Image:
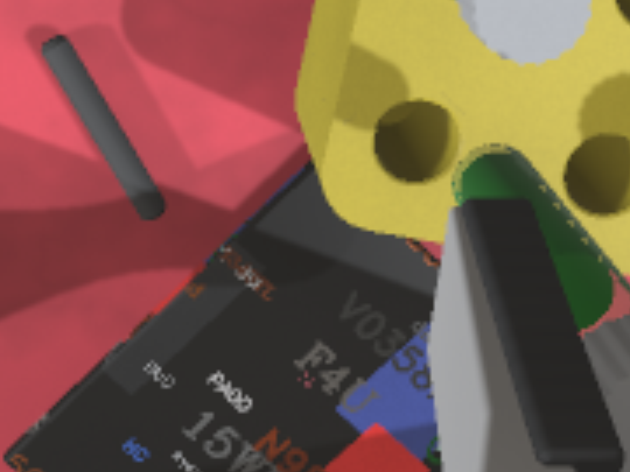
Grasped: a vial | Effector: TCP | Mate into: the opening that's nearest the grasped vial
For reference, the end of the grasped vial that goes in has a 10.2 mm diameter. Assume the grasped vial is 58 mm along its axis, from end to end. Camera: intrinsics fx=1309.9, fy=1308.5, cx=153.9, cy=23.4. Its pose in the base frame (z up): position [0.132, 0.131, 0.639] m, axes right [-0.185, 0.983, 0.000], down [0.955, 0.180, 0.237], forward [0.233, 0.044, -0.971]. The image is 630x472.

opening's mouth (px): [417, 142]
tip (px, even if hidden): [491, 179]
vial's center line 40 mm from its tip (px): [596, 328]
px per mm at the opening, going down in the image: 7.0
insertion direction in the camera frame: [0.00, -0.24, 0.97]
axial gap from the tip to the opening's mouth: 15.3 mm
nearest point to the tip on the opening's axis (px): [441, 182]
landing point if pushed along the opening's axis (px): [463, 140]
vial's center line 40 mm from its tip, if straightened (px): [596, 328]

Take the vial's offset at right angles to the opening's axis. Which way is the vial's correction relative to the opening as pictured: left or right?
Left

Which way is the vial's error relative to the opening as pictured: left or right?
Right

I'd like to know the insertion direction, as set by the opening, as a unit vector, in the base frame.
[0.00, 0.00, -1.00]

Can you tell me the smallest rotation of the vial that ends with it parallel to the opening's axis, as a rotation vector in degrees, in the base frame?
[0, 0, 0]

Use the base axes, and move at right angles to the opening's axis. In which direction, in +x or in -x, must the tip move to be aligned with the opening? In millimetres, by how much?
+x, 1.5 mm

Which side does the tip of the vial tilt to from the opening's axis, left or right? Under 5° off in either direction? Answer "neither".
neither
